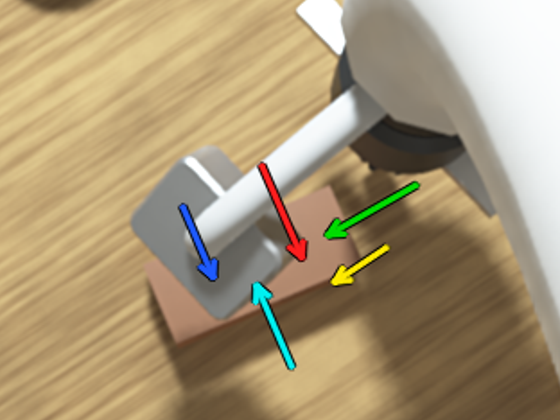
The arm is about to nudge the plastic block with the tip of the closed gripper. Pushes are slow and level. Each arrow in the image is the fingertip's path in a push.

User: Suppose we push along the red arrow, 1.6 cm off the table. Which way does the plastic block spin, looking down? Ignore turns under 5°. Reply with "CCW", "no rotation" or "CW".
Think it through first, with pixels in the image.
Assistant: The push goes from (261, 165) to (302, 257).
In the image, it goes mostly down.
The center of mass is at (252, 269).
The push's line passes right of the center of mass.
Pushing down, right of the center of mass, turns it clockwise.
Answer: CW
